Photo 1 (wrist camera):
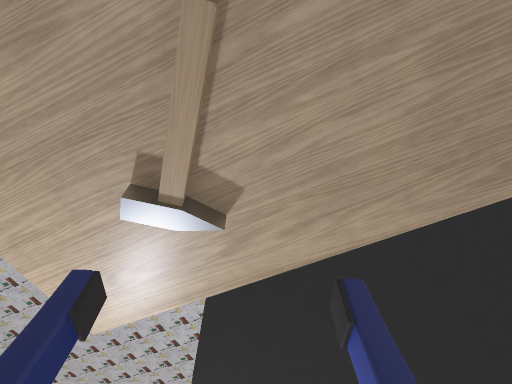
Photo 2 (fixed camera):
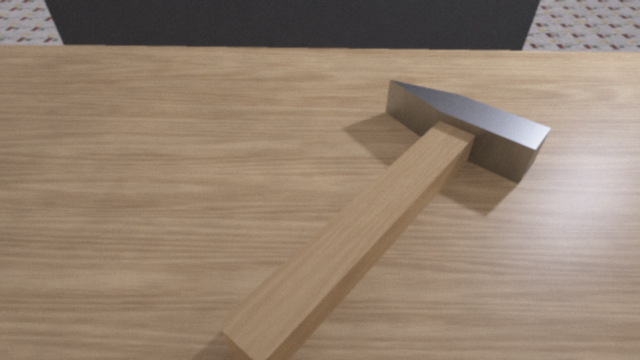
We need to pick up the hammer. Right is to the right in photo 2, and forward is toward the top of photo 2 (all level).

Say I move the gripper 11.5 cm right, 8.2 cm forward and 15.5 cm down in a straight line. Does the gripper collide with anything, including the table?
No.
